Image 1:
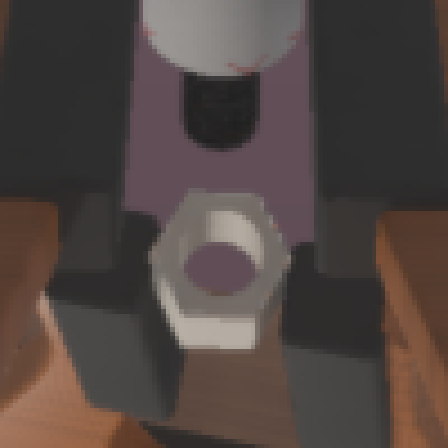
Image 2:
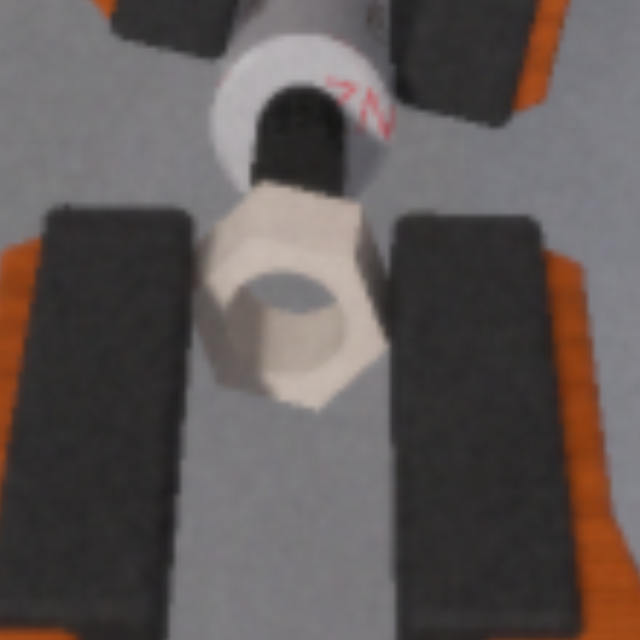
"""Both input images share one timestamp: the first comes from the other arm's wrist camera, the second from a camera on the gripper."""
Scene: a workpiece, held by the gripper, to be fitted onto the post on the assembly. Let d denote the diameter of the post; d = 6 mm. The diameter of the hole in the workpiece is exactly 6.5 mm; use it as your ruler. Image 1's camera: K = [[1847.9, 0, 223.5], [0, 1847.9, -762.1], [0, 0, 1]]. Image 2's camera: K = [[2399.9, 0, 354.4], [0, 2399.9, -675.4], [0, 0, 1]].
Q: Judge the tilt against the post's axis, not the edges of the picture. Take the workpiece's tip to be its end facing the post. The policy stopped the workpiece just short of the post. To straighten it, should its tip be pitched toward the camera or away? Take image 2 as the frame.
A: Its tip should be pitched away from the camera.
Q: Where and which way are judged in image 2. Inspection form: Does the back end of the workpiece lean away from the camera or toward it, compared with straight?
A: The back end leans 16° away from the camera.
